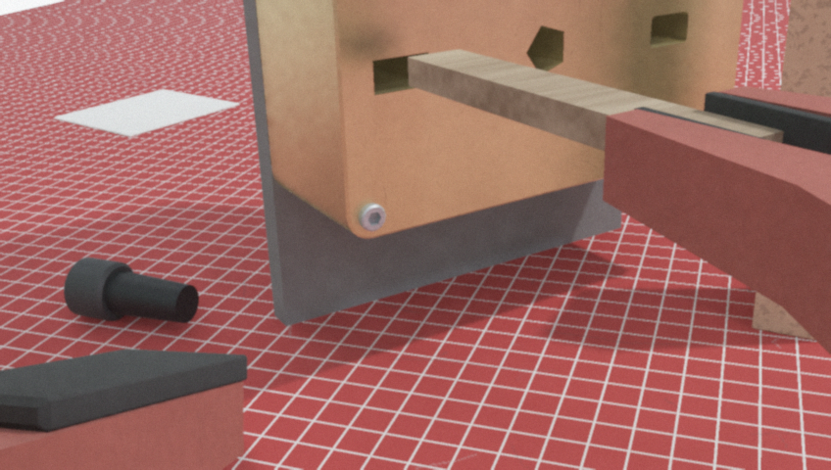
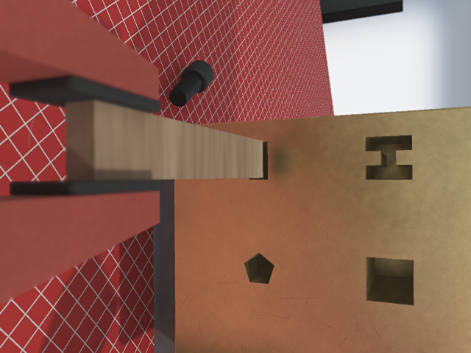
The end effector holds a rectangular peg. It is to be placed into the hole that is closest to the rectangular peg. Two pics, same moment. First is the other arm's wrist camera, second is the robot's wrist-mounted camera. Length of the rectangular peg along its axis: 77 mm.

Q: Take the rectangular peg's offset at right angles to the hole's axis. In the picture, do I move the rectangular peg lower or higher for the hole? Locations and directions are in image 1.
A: Move it lower in the picture.
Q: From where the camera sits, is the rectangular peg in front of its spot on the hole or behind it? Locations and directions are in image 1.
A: in front
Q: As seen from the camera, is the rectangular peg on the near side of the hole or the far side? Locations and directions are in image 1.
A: near
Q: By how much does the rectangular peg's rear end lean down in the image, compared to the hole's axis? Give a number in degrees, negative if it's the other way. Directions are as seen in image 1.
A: 0
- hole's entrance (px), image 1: [401, 73]
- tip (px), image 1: [434, 67]
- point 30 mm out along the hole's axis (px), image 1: [484, 101]
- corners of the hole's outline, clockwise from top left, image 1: [372, 60], [428, 52], [429, 85], [374, 95]
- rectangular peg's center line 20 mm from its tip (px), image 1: [493, 84]
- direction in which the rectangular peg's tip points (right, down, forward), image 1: [-0.52, -0.30, 0.80]
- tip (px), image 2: [254, 159]
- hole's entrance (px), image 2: [258, 160]
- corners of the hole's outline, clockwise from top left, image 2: [248, 142], [267, 141], [267, 179], [248, 179]
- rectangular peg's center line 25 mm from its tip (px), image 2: [223, 156]
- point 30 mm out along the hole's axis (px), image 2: [223, 157]
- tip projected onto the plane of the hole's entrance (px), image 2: [267, 160]
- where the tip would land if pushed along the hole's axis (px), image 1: [401, 57]
